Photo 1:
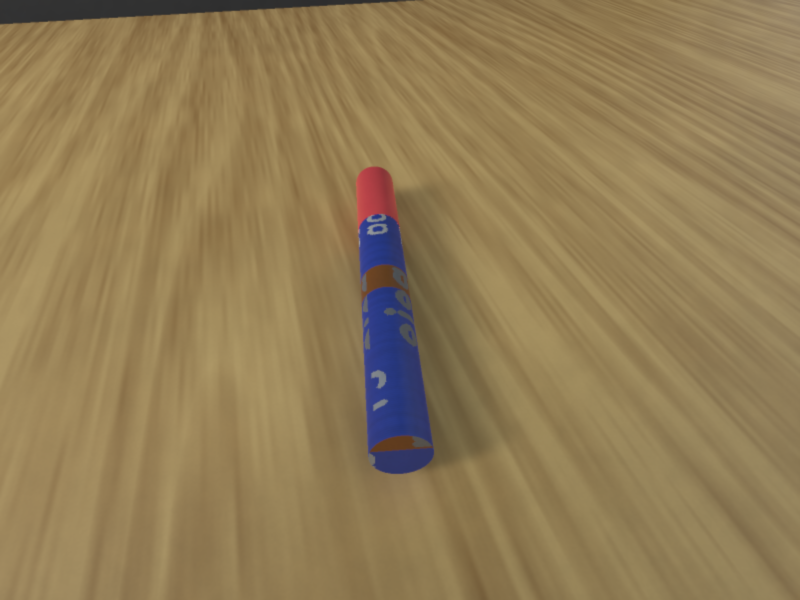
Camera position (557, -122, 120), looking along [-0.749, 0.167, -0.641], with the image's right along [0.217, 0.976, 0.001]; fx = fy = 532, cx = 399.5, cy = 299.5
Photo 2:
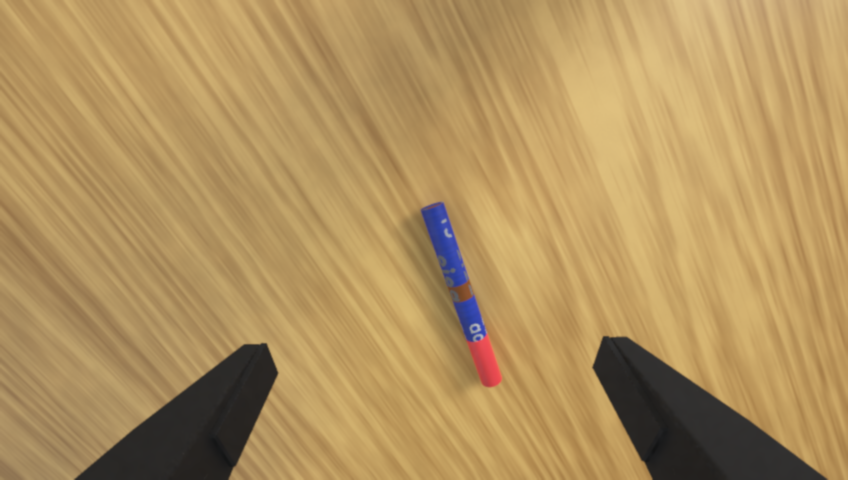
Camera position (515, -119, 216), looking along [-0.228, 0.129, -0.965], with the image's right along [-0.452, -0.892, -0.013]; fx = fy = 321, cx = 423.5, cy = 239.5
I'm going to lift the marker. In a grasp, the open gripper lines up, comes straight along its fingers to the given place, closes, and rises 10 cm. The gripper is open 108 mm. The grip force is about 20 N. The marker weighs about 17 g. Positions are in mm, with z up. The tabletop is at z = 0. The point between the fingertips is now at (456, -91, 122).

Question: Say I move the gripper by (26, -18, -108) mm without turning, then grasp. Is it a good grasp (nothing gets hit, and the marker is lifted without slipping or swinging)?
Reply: No
